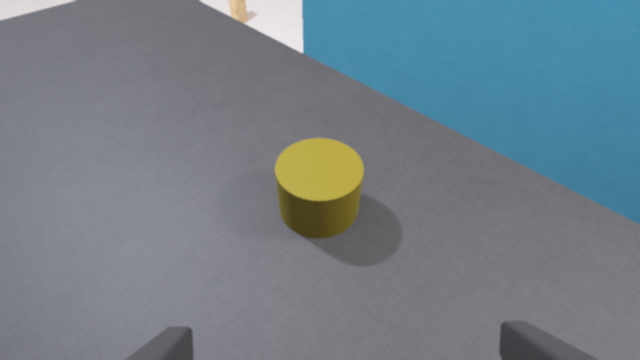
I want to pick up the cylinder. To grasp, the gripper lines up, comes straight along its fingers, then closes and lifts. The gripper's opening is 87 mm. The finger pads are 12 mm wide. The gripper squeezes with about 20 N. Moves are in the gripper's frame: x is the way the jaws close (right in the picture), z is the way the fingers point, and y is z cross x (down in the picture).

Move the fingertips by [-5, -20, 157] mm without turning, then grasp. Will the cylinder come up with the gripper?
Yes

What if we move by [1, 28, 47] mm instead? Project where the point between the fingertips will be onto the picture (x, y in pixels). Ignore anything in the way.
[338, 341]

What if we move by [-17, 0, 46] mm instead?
[295, 278]

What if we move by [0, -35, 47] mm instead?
[336, 192]

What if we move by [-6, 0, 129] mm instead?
[318, 227]

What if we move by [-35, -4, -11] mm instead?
[213, 351]

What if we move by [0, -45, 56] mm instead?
[335, 166]
